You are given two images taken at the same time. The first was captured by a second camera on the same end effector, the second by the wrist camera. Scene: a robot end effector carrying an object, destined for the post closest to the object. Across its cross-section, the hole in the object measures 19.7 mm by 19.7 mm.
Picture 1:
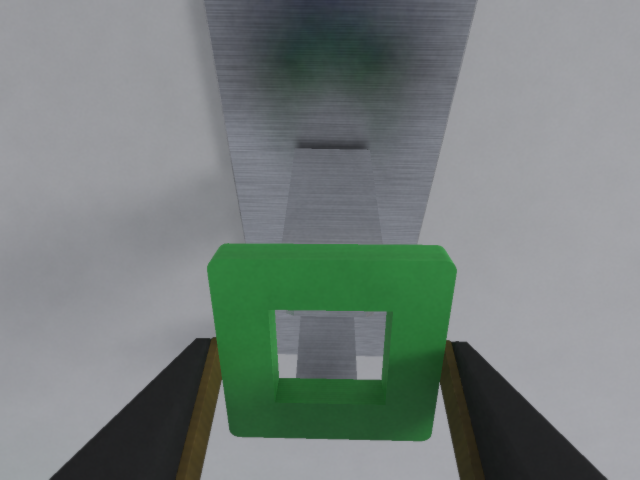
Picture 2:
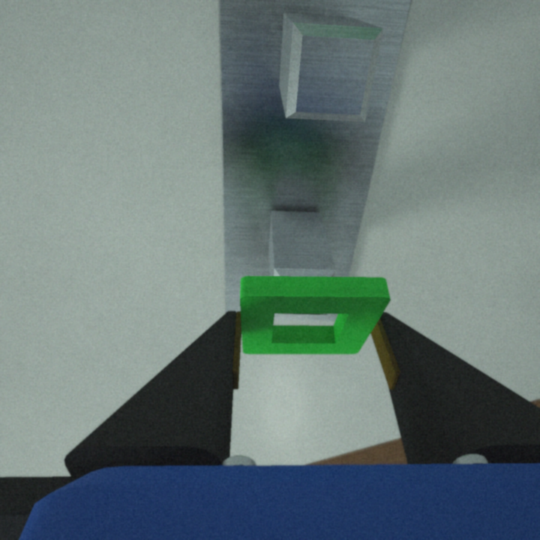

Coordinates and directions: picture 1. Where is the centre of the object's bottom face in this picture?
(330, 337)
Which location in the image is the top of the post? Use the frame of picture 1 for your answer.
(330, 293)
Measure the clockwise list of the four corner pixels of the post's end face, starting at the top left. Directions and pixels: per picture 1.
(291, 267), (372, 268), (365, 317), (294, 315)
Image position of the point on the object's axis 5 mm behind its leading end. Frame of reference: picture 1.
(330, 355)
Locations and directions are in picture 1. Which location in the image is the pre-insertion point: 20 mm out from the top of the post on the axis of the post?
(330, 394)
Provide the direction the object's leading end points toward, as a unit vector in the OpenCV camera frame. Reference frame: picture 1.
[0.03, -0.40, 0.92]
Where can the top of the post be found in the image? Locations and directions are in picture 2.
(302, 296)
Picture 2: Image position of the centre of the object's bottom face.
(306, 310)
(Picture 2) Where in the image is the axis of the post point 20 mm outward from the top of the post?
(309, 344)
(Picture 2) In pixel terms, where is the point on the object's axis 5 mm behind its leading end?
(307, 326)
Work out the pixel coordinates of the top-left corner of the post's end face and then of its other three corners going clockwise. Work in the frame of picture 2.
(280, 277), (329, 279), (322, 314), (277, 313)
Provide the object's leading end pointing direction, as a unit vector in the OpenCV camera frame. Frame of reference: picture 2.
[-0.01, -0.83, 0.56]
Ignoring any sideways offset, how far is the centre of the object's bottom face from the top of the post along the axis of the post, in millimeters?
8.5 mm
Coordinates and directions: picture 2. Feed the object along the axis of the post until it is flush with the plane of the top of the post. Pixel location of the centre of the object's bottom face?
(303, 292)
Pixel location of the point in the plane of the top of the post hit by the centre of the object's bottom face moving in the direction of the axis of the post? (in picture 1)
(330, 300)
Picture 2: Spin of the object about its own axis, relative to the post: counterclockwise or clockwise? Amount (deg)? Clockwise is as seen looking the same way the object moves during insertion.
Counterclockwise, 1°
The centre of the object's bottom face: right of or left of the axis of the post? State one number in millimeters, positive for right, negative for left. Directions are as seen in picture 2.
0.4
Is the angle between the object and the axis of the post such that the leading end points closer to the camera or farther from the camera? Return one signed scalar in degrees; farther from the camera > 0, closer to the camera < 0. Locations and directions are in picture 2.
-19
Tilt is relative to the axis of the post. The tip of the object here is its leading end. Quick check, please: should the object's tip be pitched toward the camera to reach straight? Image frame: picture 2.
No
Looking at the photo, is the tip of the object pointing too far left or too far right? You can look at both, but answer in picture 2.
It's pointing too far right.
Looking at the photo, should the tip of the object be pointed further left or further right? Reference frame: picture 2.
It should be pointed further left.
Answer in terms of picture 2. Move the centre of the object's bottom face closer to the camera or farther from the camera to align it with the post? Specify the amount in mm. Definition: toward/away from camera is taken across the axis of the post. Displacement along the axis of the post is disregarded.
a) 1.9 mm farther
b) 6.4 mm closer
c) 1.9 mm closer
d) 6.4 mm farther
a
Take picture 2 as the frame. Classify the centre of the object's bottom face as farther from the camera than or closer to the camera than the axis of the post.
Closer
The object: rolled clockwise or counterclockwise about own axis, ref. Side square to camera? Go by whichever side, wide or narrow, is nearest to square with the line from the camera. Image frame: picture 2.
Clockwise
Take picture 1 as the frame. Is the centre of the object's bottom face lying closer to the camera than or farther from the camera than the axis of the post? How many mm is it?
Farther, 2.0 mm
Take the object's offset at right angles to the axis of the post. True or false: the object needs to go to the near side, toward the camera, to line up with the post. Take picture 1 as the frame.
True
